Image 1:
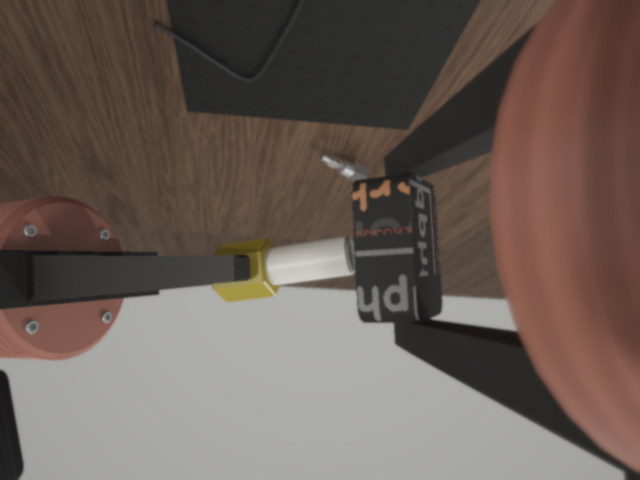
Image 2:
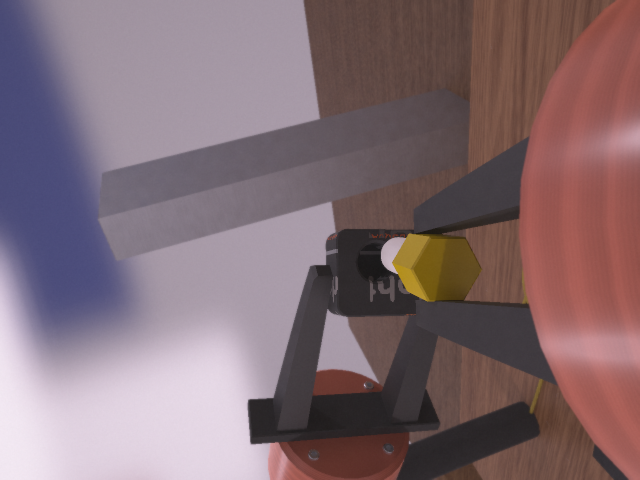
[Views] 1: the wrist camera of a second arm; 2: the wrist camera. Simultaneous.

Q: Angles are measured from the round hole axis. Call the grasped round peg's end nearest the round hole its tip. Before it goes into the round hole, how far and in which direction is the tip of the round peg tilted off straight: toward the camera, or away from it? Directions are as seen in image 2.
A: 6° away from the camera
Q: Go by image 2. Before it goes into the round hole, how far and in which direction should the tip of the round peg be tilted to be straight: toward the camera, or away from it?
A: 6° toward the camera
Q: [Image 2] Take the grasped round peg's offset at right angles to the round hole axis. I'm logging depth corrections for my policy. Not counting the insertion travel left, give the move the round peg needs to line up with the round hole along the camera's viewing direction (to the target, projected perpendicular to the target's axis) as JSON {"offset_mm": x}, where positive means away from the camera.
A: {"offset_mm": -5}
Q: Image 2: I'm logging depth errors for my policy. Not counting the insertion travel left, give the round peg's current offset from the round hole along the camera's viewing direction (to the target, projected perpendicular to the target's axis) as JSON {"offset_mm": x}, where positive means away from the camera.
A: {"offset_mm": 5}
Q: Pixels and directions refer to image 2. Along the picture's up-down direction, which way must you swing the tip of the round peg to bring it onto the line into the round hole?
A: Downward
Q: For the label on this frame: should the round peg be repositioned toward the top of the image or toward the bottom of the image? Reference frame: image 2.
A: Bottom
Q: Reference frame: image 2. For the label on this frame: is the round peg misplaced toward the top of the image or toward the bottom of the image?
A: Top
